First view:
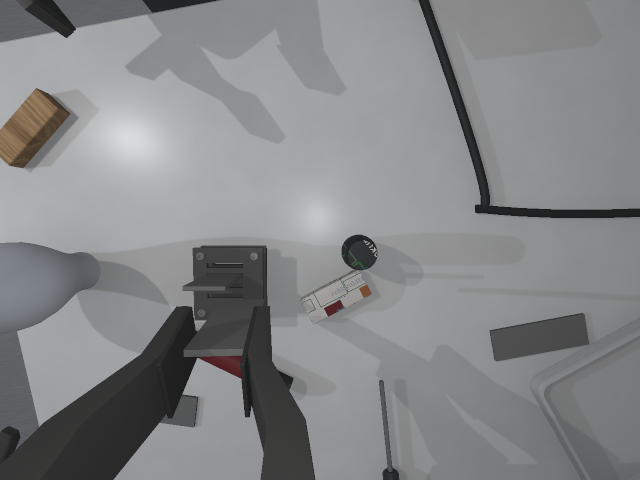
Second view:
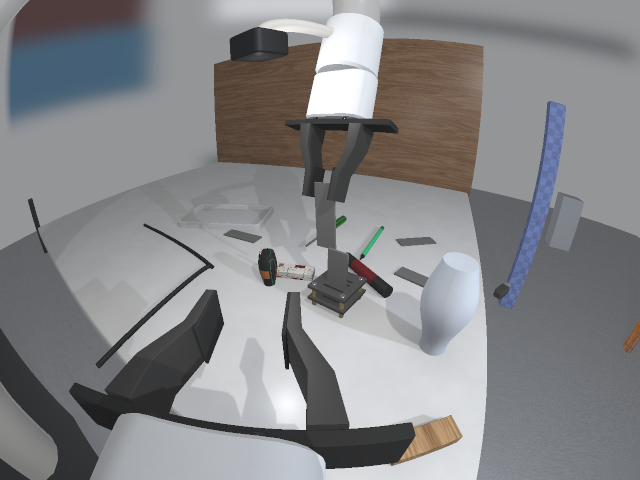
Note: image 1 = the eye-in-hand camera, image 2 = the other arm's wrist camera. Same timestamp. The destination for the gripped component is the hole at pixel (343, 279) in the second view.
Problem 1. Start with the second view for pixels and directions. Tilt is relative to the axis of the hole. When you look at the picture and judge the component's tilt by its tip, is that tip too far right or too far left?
The tip is too far right.
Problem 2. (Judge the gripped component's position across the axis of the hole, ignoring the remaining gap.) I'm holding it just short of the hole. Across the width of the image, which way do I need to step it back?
To the right.
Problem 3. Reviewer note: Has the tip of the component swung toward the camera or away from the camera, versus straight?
The tip has swung 3° toward the camera.
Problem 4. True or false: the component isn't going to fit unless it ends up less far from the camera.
True
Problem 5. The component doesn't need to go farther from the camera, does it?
No, it doesn't.
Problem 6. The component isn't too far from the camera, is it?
Yes, it is.
